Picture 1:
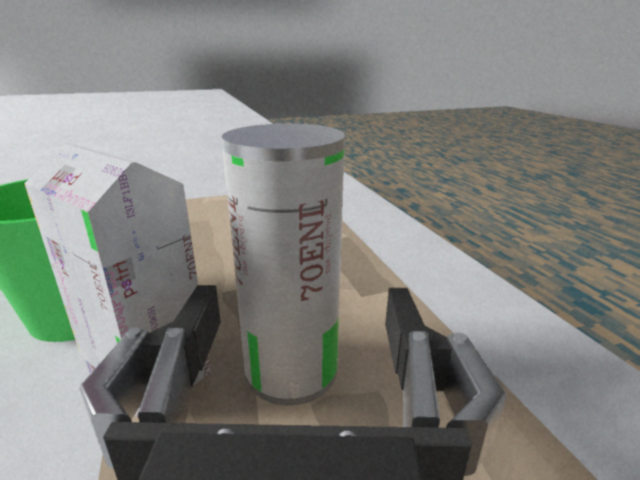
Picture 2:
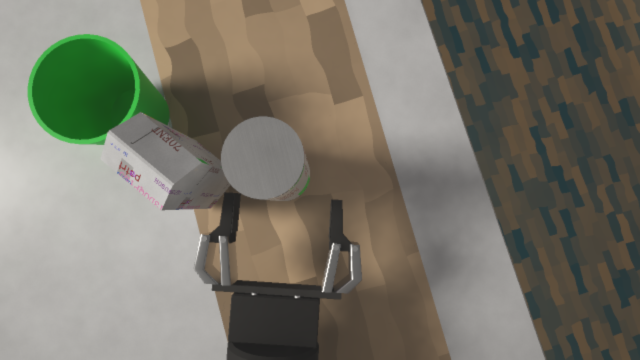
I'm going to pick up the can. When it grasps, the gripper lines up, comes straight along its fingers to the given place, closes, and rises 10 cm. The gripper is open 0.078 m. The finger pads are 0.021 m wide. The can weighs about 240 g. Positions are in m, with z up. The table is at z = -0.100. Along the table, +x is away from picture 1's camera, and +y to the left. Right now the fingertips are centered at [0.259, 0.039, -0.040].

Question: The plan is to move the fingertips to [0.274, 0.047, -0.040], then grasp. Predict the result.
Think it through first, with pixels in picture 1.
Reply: Open fingertips: [209, 287] and [365, 289]
Their height above the table: 0.060 m
Way in: clear.
The fingers overlap it by 0.019 m from their tips.
Width at the pads: 0.050 m
Once gripped, the pads press on it about 15° from head-on.
Weight: about 240 g
Center of mass: [288, 268]
The pads can hold that.
Answer: It's held firmly, and lifts cleanly.

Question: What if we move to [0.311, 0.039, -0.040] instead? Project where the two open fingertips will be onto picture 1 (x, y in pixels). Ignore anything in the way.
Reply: [237, 252] and [372, 254]

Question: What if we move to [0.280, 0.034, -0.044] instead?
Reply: [237, 288] and [388, 290]

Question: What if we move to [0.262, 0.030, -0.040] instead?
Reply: [239, 300] and [405, 303]

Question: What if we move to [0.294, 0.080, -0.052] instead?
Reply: [160, 285] and [300, 287]

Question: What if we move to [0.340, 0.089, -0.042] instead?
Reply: [169, 233] and [290, 235]

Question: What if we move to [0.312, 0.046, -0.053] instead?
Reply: [227, 271] and [358, 272]

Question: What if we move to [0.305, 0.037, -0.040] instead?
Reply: [240, 257] and [377, 258]

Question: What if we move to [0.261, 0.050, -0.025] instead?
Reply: [191, 275] and [363, 277]
